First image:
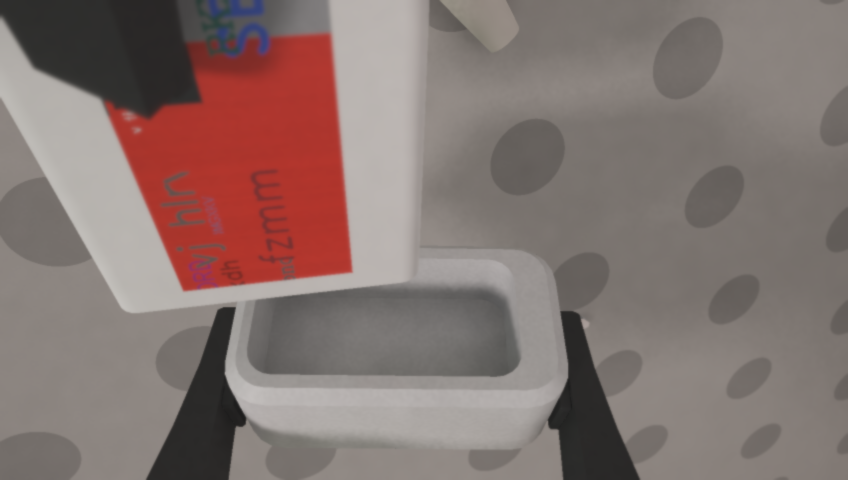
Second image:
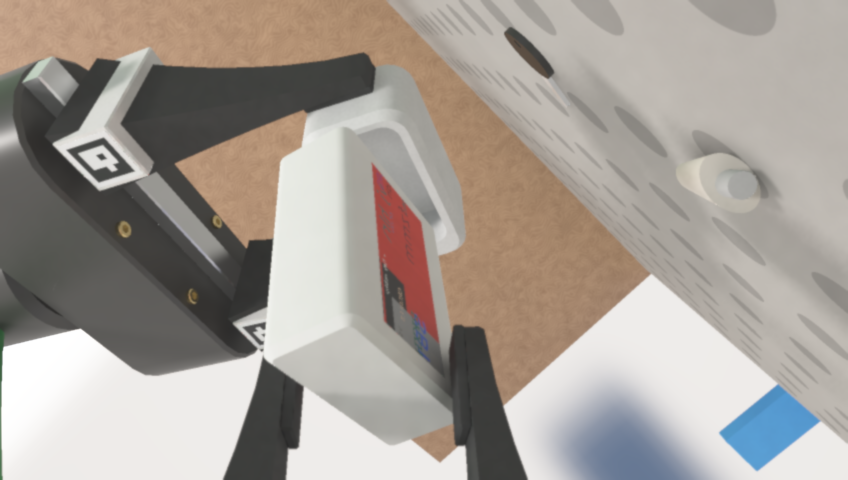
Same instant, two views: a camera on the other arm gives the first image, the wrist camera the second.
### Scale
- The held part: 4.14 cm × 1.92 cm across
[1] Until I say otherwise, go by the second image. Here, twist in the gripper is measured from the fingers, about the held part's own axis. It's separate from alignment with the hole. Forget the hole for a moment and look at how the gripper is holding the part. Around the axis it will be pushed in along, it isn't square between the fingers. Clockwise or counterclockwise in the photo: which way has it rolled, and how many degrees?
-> counterclockwise, 32 degrees
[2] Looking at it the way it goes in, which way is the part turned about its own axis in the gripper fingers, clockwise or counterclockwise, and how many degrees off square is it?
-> 32° counterclockwise
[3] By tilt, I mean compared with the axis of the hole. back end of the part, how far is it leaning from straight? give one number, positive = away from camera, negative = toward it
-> -2°
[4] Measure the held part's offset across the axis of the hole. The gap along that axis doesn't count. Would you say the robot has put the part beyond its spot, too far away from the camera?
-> No
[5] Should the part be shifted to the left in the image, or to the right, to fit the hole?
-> It should be shifted to the right.
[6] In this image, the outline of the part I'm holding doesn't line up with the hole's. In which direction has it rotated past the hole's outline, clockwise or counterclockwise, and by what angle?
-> Counterclockwise, 9°.
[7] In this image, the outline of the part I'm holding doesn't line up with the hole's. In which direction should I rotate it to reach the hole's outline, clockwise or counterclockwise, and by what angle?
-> Clockwise, 9°.
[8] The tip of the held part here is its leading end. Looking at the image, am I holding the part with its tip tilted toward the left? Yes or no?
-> Yes
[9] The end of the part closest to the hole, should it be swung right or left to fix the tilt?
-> It should be swung right.
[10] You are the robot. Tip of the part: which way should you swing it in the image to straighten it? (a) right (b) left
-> a
